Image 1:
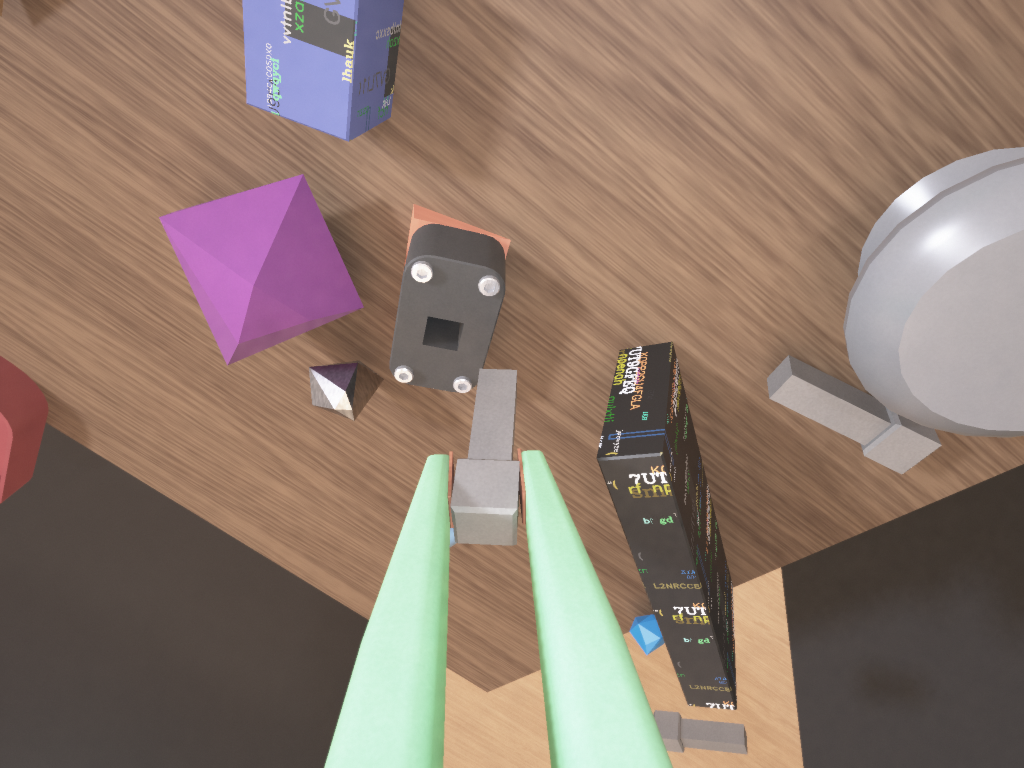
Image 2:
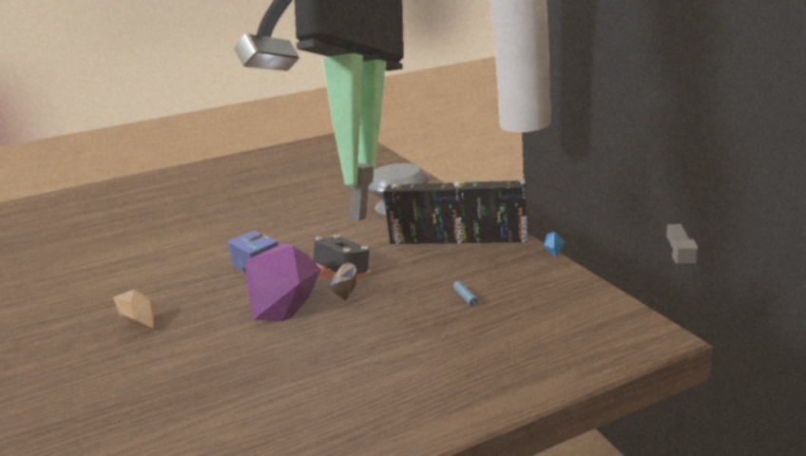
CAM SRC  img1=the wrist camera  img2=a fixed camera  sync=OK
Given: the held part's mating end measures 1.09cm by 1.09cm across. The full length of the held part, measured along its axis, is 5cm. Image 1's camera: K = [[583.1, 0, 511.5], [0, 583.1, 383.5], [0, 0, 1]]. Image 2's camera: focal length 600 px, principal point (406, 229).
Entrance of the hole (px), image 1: (442, 334)
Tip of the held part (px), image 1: (498, 382)
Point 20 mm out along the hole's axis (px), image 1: (438, 374)
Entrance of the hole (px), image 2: (342, 244)
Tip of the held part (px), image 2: (357, 218)
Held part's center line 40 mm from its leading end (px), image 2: (360, 175)
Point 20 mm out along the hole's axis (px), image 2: (344, 223)
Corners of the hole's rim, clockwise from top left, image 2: (333, 243), (343, 242), (351, 245), (341, 246)
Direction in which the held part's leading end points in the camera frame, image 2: [-0.10, 0.95, 0.29]
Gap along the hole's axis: 22 mm
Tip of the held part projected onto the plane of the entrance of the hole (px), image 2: (355, 241)
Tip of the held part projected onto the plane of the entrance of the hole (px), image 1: (498, 336)
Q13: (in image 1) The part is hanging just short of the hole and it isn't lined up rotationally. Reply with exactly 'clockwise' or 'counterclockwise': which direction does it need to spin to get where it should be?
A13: clockwise
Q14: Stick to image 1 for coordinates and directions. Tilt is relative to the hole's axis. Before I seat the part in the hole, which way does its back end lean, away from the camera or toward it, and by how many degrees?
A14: Away from the camera, by 2 degrees.
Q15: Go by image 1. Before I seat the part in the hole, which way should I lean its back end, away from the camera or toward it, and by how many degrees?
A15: Toward the camera, by 2 degrees.
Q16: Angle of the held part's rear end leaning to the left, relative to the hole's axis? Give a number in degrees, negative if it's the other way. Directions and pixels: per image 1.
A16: +4
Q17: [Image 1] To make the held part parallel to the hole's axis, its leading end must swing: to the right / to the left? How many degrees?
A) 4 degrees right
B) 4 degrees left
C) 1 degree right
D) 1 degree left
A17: B
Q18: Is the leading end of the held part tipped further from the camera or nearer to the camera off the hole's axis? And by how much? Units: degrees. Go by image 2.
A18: Further, 4 degrees
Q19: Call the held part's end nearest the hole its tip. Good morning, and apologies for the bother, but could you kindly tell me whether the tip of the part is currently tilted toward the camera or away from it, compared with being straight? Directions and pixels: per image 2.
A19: Away
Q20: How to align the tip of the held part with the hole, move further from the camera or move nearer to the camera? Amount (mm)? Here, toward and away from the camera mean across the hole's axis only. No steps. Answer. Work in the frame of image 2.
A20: Nearer, 14 mm
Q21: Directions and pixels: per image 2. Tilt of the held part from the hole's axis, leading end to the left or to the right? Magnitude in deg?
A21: Right, 1 degree
